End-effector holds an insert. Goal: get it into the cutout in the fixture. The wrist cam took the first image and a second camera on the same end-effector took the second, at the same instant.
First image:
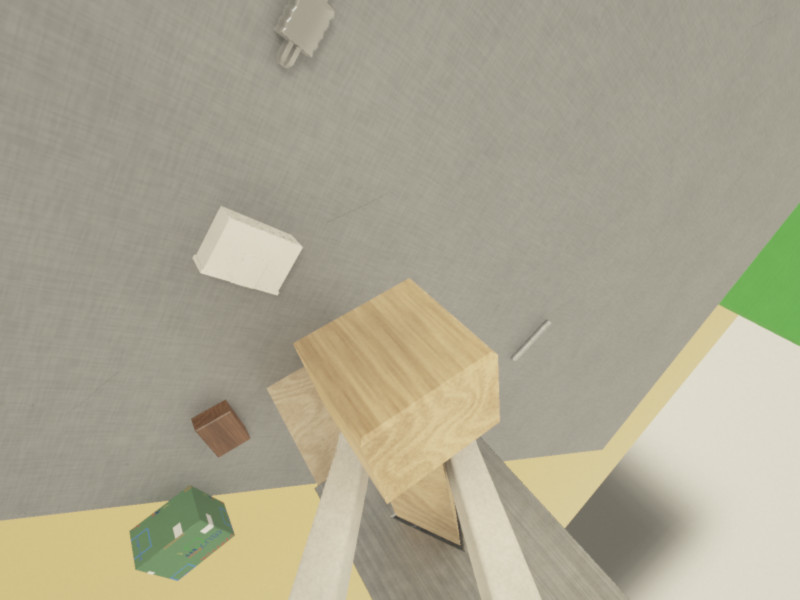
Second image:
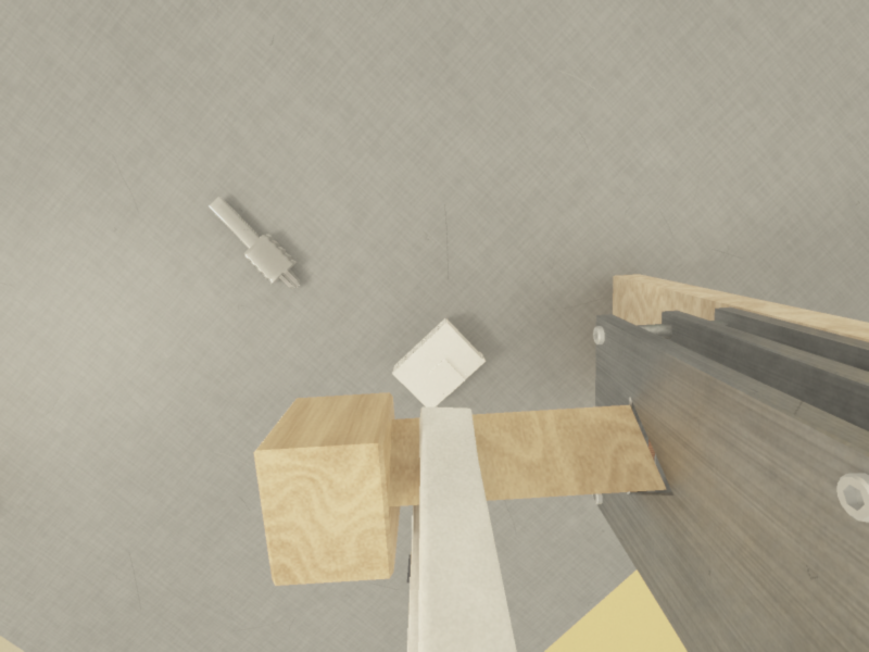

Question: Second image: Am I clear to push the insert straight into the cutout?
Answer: Yes. It's lined up and straight, so slide it straight in.
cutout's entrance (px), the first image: (435, 511)
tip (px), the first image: (435, 510)
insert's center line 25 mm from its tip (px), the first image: (427, 481)
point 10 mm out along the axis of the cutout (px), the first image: (432, 500)
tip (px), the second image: (639, 460)
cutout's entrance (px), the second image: (641, 460)
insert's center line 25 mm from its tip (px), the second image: (546, 466)
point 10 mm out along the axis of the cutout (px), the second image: (604, 463)
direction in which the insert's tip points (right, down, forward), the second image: [1.00, -0.06, 0.01]
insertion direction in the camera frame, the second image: [1.00, -0.06, 0.01]
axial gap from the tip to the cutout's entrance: 0.5 mm
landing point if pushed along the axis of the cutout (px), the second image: (641, 460)
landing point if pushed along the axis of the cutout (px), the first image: (435, 511)
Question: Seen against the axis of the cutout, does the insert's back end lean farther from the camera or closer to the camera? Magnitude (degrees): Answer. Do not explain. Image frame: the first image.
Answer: 0°
